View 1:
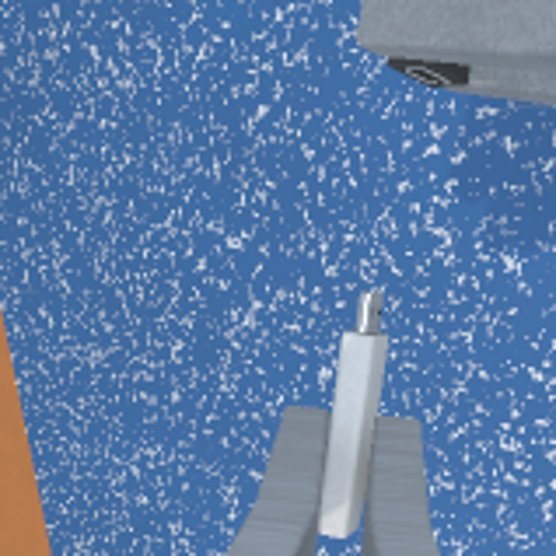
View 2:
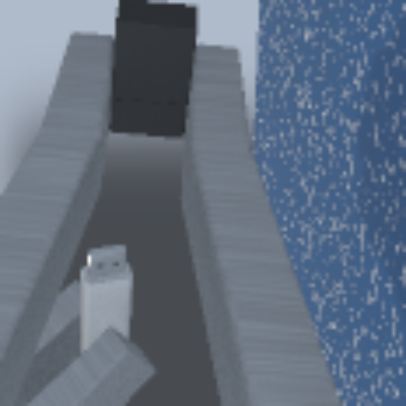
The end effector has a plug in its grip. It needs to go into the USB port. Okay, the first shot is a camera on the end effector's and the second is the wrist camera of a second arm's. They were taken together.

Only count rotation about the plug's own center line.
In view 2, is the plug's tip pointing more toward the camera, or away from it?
toward

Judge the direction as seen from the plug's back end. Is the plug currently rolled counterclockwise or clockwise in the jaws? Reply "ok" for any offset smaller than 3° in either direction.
counterclockwise

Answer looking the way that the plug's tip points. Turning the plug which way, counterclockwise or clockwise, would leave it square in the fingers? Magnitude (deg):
17.2° clockwise
